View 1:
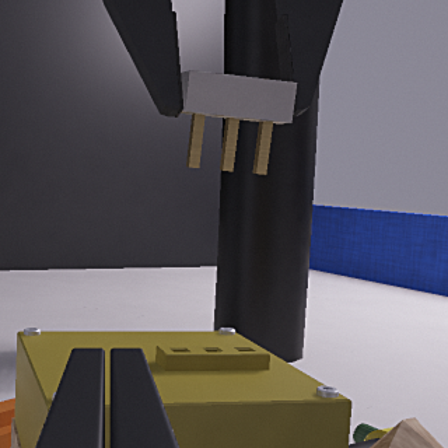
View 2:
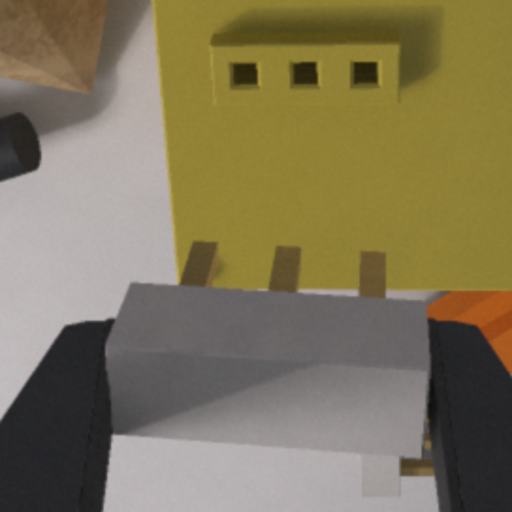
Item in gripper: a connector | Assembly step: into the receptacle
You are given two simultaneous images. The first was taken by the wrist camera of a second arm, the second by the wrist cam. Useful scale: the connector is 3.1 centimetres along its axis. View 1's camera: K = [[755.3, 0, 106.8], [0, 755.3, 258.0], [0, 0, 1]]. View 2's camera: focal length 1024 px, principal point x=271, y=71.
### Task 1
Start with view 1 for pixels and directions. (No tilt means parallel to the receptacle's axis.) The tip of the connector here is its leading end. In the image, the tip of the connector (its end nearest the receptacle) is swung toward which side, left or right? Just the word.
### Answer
left
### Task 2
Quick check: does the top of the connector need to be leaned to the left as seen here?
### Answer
Yes.
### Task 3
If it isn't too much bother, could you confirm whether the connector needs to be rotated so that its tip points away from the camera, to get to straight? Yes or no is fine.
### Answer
No
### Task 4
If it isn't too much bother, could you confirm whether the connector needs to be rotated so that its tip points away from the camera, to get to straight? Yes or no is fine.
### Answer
No
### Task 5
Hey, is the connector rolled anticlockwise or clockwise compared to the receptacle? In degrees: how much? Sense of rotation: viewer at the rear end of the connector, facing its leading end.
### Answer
2° clockwise
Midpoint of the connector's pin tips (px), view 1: x=226, y=170
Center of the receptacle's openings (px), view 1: x=212, y=349
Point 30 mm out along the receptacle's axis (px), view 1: x=217, y=265
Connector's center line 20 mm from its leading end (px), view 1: x=233, y=111
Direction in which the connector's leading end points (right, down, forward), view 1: [-0.10, 0.98, 0.15]
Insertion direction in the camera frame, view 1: [-0.04, 0.99, 0.11]
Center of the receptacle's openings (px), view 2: x=305, y=74
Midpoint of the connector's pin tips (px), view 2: x=288, y=257
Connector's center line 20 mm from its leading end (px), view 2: x=274, y=343
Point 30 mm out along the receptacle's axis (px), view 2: x=301, y=148
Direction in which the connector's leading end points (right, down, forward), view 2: [0.10, -0.38, 0.92]
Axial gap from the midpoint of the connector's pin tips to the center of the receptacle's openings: 63 mm
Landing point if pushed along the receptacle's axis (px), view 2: x=301, y=72
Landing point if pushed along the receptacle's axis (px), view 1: x=215, y=349
